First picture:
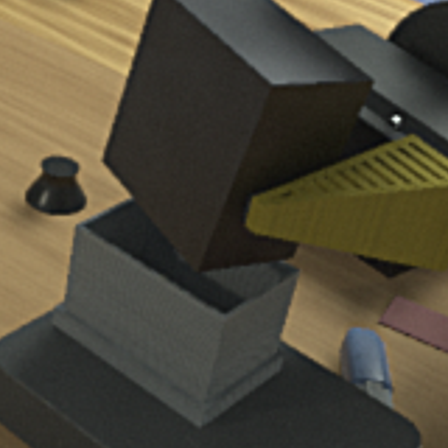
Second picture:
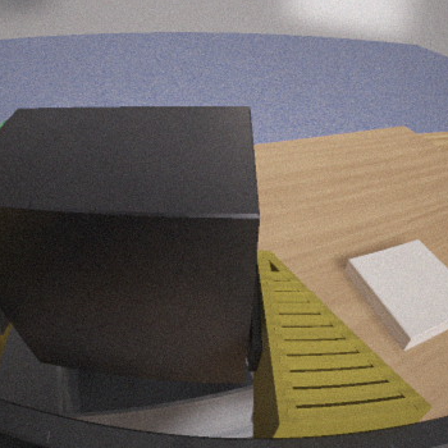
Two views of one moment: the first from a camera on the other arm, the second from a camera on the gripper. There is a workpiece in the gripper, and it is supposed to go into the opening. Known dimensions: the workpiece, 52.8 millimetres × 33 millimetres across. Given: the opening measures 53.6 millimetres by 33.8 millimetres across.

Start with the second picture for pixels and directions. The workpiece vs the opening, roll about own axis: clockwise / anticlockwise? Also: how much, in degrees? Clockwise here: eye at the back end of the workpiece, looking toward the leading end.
18° clockwise
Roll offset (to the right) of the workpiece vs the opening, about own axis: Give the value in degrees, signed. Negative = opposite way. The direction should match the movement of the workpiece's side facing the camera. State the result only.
-18
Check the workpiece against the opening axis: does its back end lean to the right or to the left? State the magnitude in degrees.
5° left
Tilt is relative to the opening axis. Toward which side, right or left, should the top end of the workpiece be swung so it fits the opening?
right
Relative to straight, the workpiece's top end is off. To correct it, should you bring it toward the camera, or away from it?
away
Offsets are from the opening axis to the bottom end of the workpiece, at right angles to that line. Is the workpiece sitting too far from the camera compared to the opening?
Yes
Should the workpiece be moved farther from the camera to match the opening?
No
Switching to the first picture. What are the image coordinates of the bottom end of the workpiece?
(193, 209)
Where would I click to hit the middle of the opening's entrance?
(186, 247)
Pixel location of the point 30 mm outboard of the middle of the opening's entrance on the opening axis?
(205, 159)
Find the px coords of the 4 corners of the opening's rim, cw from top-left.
(81, 225), (153, 188), (294, 269), (224, 315)
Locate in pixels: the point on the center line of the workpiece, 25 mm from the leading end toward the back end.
(221, 135)
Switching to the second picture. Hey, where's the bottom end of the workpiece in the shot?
(145, 324)
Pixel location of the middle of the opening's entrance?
(150, 355)
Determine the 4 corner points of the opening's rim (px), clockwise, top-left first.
(60, 320), (220, 301), (255, 384), (63, 413)
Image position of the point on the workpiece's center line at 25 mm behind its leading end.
(130, 268)
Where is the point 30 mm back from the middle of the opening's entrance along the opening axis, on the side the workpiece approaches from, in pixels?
(144, 290)
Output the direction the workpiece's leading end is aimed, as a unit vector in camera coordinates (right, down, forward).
[0.02, 0.86, 0.51]
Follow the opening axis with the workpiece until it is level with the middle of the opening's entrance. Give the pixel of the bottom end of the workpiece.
(148, 351)
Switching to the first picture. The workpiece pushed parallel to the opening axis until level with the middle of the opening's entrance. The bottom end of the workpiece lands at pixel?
(184, 249)
